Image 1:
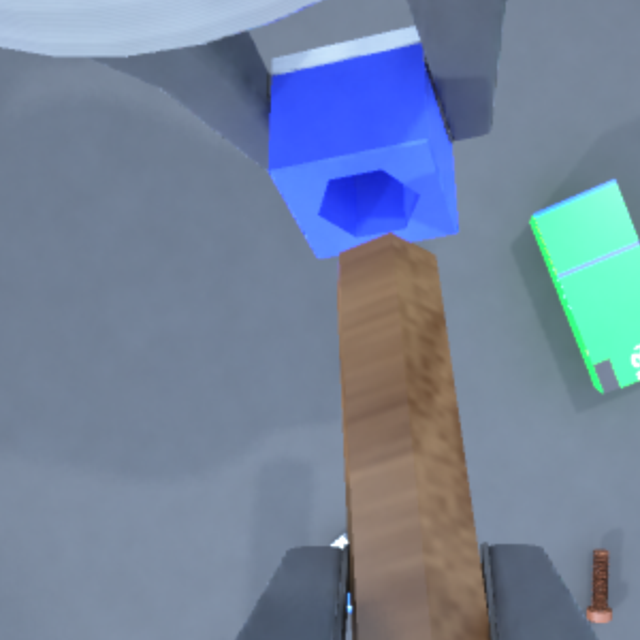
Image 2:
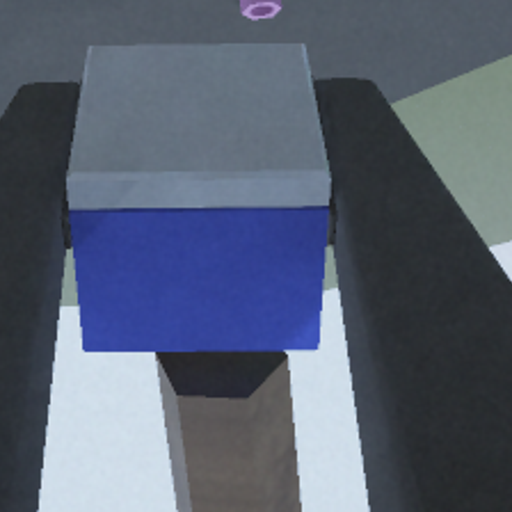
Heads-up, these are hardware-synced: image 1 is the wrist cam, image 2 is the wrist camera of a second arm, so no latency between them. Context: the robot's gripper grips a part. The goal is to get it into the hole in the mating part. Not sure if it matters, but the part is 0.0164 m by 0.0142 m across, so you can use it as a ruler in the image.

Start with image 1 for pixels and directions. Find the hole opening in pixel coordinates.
x=368, y=205

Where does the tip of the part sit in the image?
x=385, y=274

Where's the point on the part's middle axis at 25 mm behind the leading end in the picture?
x=397, y=405

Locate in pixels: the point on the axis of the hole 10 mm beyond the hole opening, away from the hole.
x=369, y=257

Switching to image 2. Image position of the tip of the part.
x=220, y=353

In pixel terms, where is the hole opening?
x=199, y=272

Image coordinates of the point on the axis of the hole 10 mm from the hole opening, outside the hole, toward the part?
x=200, y=332

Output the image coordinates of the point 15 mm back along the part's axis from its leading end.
x=231, y=451

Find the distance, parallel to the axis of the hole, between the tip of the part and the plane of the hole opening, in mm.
13.6 mm

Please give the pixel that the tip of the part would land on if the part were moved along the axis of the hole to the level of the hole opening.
x=220, y=271

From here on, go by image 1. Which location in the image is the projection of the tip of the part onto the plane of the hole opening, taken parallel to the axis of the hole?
x=383, y=202

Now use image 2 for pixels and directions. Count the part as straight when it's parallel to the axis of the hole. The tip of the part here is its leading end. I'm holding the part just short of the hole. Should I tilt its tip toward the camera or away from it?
Toward the camera.

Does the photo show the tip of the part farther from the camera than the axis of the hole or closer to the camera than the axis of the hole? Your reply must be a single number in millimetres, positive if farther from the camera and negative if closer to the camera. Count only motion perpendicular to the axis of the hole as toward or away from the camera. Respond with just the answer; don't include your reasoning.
0.1

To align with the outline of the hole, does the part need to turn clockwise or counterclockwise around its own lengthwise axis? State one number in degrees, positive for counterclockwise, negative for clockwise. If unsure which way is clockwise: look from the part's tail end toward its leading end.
-9.4

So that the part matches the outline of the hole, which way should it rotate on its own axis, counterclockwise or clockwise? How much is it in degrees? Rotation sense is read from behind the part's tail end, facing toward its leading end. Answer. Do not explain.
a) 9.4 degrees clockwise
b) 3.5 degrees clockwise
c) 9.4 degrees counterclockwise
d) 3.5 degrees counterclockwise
a

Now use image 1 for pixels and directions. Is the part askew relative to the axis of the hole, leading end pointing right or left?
Left

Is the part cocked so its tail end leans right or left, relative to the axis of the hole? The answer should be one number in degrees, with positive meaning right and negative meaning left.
2.2
